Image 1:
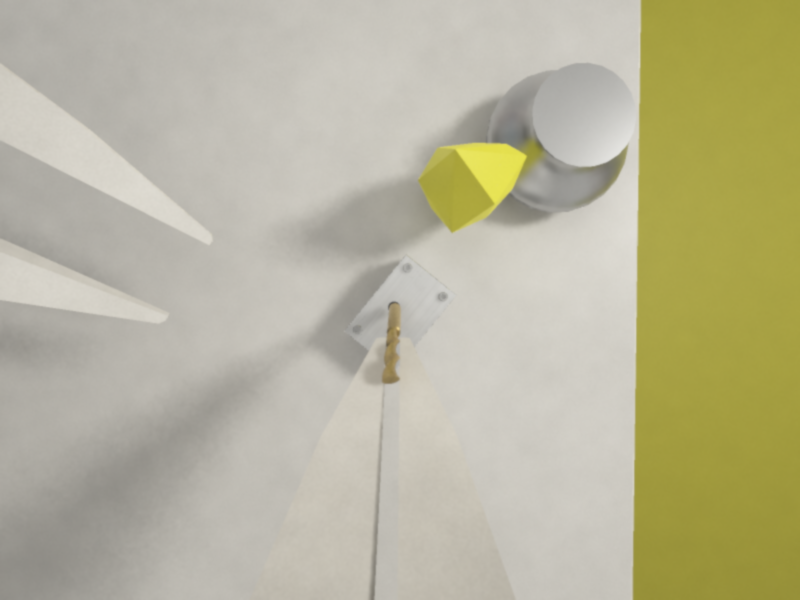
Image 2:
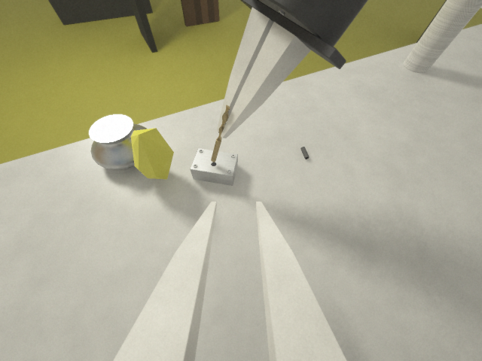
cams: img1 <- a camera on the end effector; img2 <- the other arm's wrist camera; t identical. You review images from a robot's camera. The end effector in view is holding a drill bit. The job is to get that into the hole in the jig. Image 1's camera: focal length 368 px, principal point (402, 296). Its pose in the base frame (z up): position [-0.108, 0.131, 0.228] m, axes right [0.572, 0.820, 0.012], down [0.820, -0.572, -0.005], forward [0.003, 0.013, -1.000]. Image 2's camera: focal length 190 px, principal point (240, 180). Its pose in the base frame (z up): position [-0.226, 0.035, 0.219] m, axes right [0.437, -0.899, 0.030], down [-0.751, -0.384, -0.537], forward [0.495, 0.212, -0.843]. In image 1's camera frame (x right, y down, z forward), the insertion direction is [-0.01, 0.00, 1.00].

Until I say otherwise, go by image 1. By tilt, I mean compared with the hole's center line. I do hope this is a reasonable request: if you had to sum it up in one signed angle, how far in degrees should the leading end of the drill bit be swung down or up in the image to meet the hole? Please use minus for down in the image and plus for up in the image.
-17°
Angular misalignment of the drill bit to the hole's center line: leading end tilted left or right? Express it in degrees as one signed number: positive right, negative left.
1
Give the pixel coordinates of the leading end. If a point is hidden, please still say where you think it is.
(395, 308)
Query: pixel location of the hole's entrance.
(394, 307)
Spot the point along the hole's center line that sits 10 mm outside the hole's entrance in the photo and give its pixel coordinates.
(393, 308)
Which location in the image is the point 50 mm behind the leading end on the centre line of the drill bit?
(392, 348)
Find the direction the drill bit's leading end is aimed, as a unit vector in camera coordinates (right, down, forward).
[0.00, -0.29, 0.96]
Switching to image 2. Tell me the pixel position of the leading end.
(213, 160)
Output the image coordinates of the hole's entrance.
(213, 164)
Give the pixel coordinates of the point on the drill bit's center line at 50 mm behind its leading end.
(222, 128)
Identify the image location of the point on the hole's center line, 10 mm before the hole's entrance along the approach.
(213, 159)
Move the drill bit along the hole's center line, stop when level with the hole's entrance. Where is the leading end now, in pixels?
(213, 163)
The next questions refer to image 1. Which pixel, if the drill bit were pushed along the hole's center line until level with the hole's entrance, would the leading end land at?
(395, 308)
